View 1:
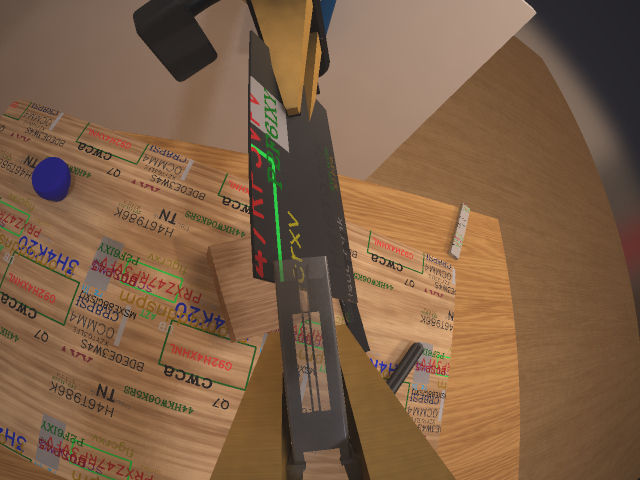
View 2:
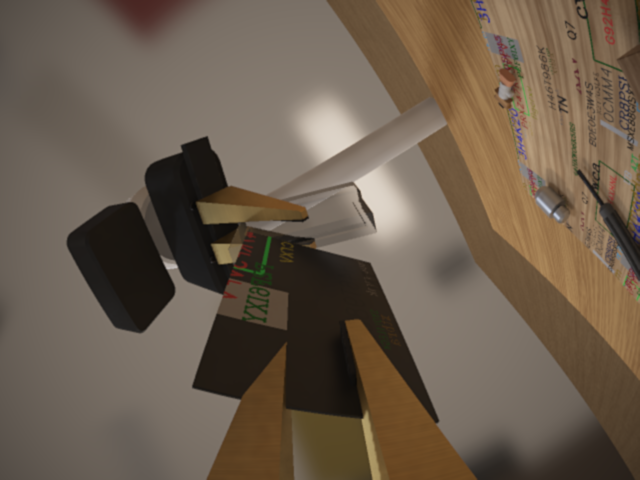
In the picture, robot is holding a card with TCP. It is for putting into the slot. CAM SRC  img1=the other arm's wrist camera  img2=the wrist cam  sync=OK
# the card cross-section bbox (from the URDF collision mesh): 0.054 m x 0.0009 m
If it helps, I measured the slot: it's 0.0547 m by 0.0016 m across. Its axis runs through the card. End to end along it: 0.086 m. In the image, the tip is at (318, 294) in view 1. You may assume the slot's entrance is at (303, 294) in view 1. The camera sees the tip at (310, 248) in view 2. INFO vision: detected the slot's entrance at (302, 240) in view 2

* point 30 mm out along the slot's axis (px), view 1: (294, 195)
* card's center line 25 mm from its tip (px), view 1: (308, 211)
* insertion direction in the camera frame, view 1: [0.11, 0.93, -0.36]
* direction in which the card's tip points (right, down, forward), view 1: [0.12, 0.93, -0.35]
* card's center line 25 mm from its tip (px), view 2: (312, 275)
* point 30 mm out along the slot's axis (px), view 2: (303, 274)
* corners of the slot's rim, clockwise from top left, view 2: (241, 254), (363, 223), (364, 226), (242, 257)
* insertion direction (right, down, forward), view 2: [-0.07, -0.37, 0.93]
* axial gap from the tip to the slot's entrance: 0 mm
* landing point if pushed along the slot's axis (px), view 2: (310, 247)
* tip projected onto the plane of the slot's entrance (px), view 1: (318, 295)
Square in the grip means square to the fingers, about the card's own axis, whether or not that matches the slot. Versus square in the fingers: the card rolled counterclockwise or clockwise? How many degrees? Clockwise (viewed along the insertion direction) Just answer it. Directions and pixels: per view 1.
21° clockwise
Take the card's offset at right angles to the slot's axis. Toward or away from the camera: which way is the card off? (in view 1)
Away from the camera
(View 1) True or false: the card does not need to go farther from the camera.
True
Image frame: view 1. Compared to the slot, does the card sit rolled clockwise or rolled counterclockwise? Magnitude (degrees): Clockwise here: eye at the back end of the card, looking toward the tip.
31° clockwise
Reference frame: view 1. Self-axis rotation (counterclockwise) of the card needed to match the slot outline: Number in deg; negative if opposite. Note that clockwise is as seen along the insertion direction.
31
